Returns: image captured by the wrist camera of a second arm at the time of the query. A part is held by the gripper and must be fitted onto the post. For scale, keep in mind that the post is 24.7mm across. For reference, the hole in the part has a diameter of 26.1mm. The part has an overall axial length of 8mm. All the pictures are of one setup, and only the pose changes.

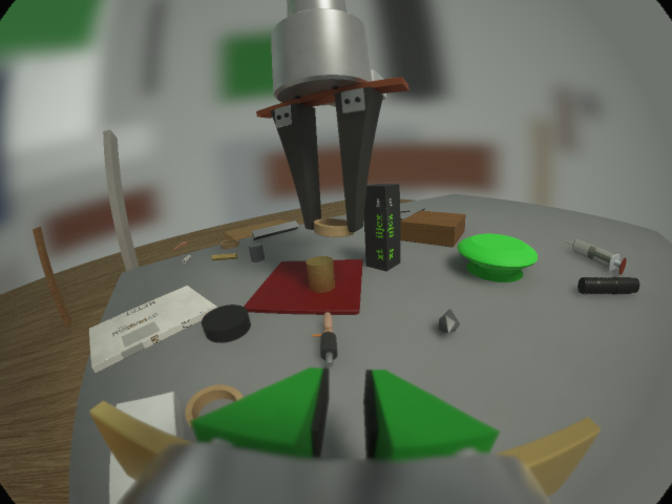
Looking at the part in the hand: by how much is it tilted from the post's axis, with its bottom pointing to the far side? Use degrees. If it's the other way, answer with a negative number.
0.6

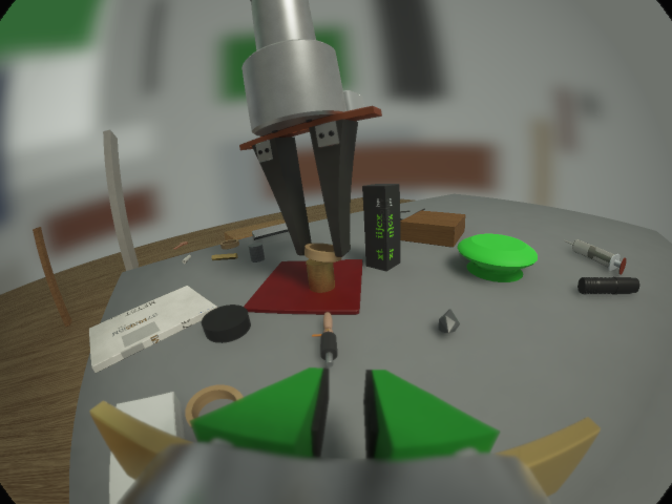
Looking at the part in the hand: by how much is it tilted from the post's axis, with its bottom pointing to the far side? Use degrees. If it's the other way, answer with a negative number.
-2.6

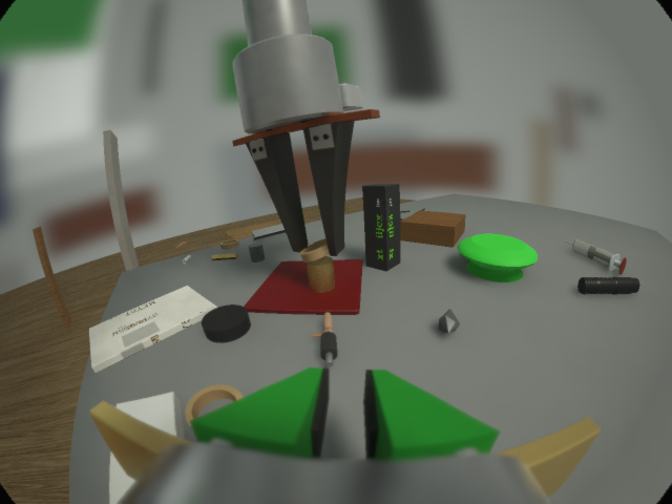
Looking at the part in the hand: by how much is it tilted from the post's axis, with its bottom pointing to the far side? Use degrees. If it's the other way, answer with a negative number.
-3.6

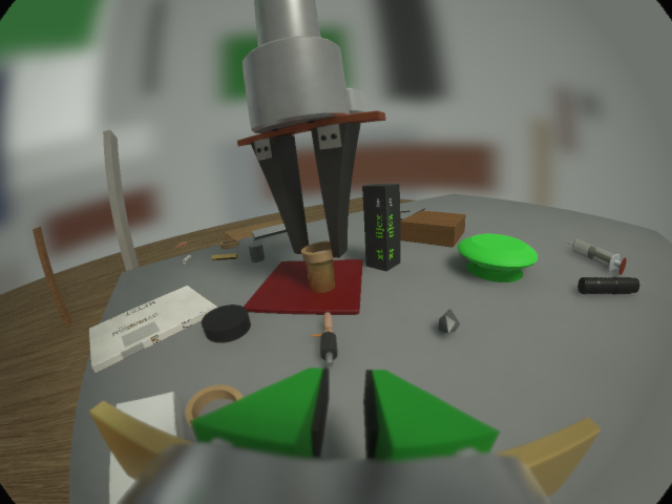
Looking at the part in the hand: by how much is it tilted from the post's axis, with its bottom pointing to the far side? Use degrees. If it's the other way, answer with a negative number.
0.8

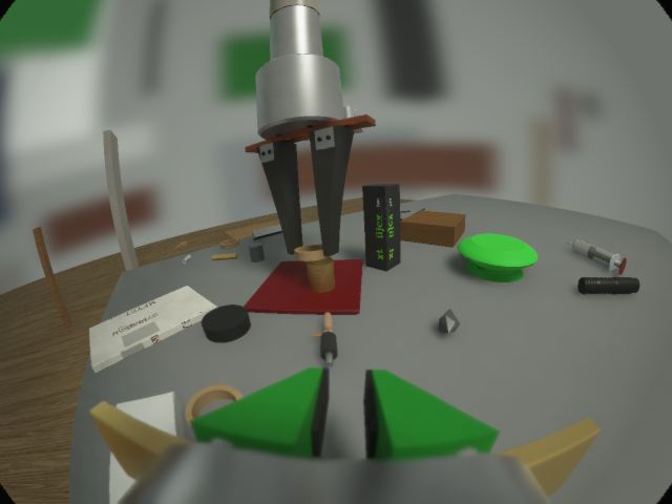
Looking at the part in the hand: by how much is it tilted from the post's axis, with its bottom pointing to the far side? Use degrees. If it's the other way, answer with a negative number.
-5.8

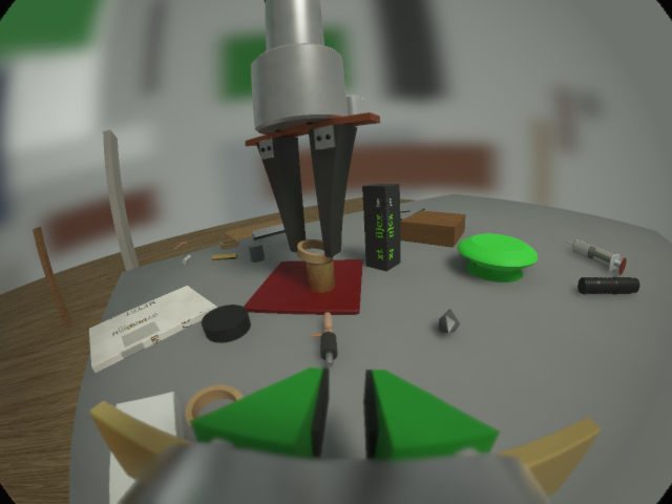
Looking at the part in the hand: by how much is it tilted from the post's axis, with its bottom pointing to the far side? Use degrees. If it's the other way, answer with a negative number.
8.9

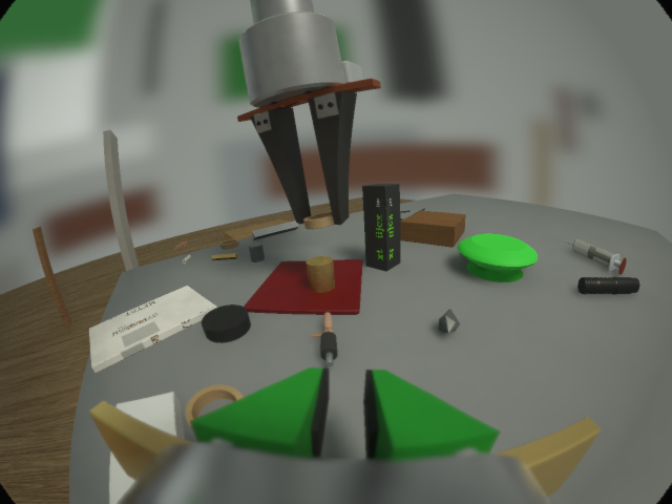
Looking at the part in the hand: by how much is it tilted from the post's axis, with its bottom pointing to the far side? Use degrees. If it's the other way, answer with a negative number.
-1.9

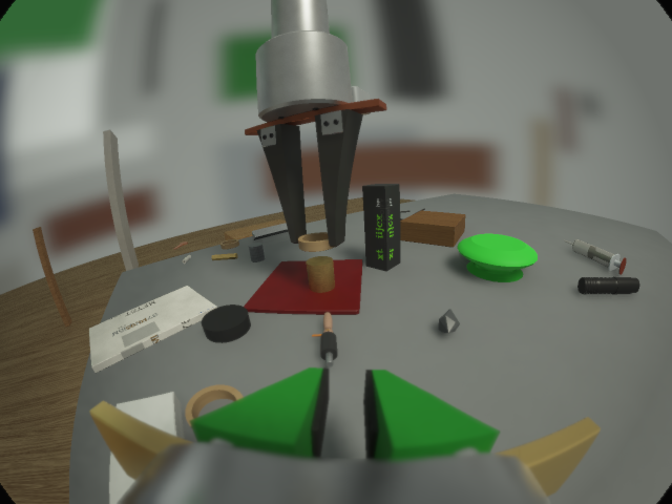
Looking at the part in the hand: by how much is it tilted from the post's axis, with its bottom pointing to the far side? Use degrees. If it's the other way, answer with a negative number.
0.0
